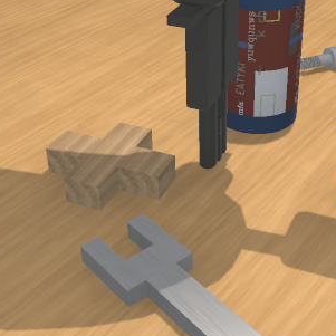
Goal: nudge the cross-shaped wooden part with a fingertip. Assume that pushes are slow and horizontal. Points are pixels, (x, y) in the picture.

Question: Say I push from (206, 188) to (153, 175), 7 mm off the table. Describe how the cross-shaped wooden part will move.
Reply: It slides along with almost no turn.
